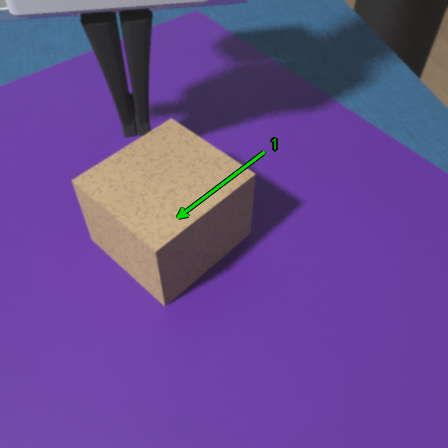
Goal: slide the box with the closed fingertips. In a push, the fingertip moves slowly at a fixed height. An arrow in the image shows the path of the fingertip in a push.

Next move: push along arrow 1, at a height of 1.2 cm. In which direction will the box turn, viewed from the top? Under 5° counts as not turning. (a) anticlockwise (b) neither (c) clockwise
b
